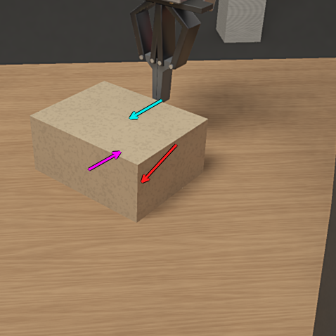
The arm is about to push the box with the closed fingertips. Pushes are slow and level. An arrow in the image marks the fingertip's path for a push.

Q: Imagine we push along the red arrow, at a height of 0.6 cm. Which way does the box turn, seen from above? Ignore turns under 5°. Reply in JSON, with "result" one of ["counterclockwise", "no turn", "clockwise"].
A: {"result": "clockwise"}
